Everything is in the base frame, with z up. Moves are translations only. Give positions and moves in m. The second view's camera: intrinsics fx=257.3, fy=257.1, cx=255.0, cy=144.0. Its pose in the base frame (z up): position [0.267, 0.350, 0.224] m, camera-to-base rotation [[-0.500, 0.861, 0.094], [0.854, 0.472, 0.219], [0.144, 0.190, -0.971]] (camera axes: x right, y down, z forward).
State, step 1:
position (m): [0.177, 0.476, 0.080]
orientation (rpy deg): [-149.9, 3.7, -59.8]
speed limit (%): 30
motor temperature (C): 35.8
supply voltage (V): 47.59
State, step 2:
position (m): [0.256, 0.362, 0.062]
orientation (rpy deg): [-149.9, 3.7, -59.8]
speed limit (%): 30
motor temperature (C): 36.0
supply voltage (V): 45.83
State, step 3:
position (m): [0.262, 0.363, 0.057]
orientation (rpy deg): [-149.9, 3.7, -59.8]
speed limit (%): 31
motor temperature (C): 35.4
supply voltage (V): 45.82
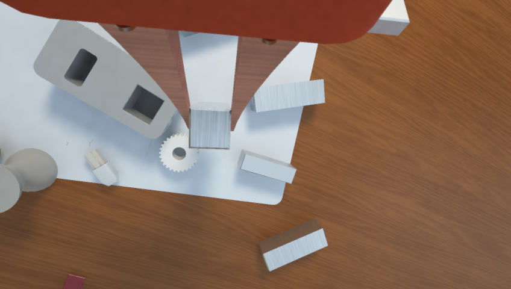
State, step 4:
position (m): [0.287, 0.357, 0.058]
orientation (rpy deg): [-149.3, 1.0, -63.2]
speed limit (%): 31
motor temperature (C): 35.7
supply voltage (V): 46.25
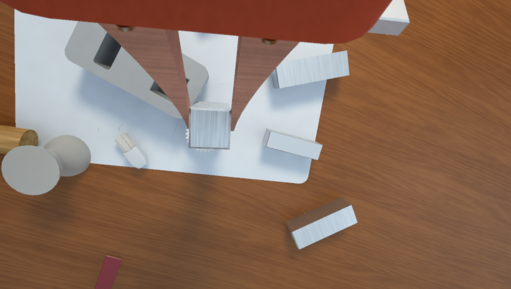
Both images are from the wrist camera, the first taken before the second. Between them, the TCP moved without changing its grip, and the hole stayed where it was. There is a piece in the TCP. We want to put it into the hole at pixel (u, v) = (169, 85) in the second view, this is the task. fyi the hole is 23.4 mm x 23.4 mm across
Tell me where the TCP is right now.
[0.287, 0.357, 0.058]
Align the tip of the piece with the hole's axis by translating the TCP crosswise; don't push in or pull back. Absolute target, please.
[0.284, 0.314, 0.058]
